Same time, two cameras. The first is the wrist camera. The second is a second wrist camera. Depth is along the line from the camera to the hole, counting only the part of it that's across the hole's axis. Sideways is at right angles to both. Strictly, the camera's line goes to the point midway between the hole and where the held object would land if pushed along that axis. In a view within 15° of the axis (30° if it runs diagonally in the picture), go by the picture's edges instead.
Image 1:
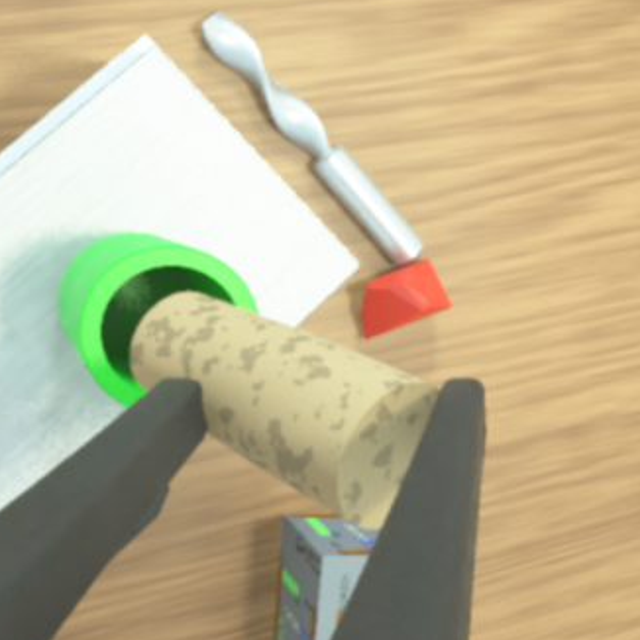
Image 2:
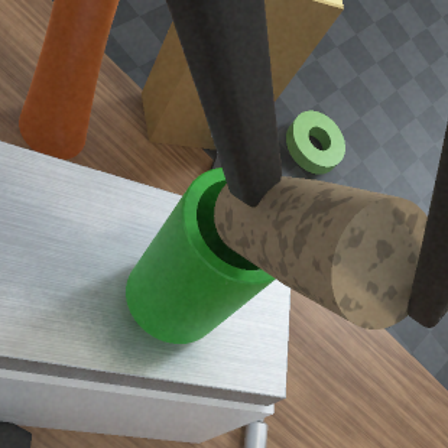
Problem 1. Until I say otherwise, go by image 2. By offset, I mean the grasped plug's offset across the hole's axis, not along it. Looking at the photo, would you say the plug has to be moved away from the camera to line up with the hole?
Yes

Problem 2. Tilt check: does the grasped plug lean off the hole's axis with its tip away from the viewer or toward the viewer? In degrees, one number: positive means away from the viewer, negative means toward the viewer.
+21.4

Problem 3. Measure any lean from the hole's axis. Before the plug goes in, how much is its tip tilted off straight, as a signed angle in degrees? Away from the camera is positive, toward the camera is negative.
+21.4°

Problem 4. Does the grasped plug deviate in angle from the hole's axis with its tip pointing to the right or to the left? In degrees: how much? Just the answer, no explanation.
left, 26.3°
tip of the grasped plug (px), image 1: (178, 344)
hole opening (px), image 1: (172, 331)
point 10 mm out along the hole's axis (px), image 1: (182, 339)
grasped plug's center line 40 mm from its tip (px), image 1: (379, 446)
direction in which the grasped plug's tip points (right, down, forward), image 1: [-0.81, -0.33, 0.48]
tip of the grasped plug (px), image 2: (251, 214)
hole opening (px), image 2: (243, 224)
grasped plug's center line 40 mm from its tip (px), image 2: (374, 261)
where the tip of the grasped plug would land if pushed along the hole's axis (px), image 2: (239, 227)
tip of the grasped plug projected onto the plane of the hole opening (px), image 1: (172, 339)
